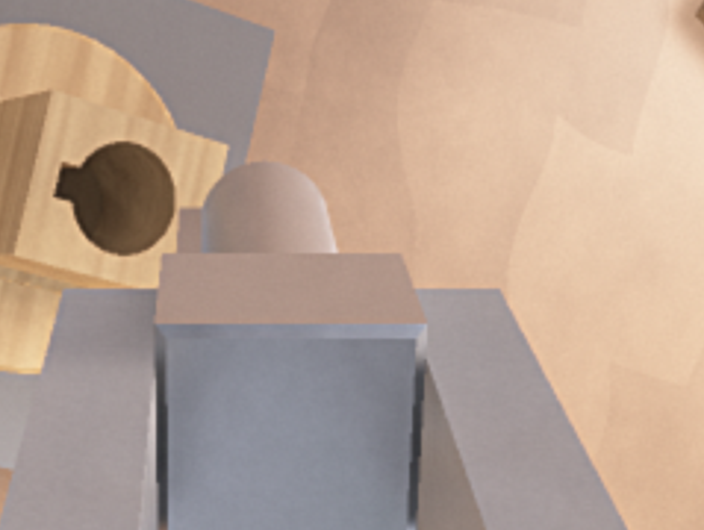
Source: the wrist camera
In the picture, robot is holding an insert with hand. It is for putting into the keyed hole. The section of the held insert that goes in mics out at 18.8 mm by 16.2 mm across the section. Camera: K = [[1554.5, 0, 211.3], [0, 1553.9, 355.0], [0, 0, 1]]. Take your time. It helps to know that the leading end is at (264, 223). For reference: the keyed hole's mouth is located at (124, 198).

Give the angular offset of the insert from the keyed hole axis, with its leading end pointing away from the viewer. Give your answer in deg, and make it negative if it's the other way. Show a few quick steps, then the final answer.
Leading end at (264, 223)
50 mm back along its center line: (280, 371)
If it were straight, that would be at (510, 220)
The difference has a component of 191.4 px toward the viewer
At about 8.67 px/mm, that's 191.4 / 8.67 = 22.1 mm
Its rear end leans asin(22.1 / 50) = 26° that way, so its leading end points away from the viewer
Final answer: 26

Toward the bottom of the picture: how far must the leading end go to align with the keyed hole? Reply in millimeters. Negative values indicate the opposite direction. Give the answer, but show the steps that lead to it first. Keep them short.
Leading end at (264, 223), keyed hole at (124, 198)
Gap along the axis ≈ 48.1 mm
Pushed straight in, it lands at (113, 225)
Its miss has a component of 26.3 px toward the bottom of the picture
Scale that way ≈ 6.52 px/mm
Offset = 26.3 / 6.52 = 4.0 mm
Final answer: -4.0

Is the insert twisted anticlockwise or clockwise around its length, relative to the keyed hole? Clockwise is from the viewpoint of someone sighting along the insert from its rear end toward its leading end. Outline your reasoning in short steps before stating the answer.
Across its leading end, its midline runs from (189, 223) to (338, 223)
Matched to the keyed hole, that would run from (193, 201) to (334, 246)
So it's rolled about 18° anticlockwise
Final answer: anticlockwise

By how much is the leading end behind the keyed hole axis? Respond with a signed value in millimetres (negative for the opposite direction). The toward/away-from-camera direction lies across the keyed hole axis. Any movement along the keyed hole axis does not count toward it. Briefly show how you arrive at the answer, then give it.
Leading end at (264, 223), keyed hole at (124, 198)
Gap along the axis ≈ 48.1 mm
Pushed straight in, it lands at (113, 225)
Its miss has a component of 12.1 px toward the viewer
Scale that way ≈ 5.97 px/mm
Offset = 12.1 / 5.97 = 2.0 mm
Final answer: -2.0

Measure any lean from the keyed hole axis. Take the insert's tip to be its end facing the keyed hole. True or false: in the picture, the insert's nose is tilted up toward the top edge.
True

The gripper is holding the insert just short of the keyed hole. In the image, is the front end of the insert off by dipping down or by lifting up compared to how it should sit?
up

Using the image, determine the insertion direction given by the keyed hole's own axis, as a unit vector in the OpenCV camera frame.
[-0.45, -0.07, 0.89]

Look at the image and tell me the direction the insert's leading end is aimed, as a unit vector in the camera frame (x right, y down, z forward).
[0.00, -0.36, 0.93]
